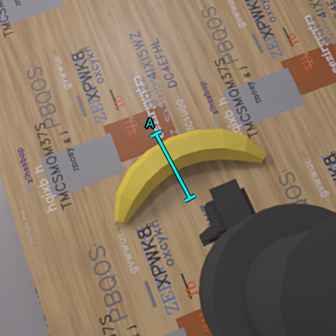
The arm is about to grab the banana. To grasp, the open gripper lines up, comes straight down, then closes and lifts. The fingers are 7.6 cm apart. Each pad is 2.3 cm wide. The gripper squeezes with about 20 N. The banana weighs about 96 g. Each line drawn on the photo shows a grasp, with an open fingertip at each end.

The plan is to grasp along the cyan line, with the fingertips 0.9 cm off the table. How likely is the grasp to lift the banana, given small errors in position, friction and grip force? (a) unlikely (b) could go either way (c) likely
c
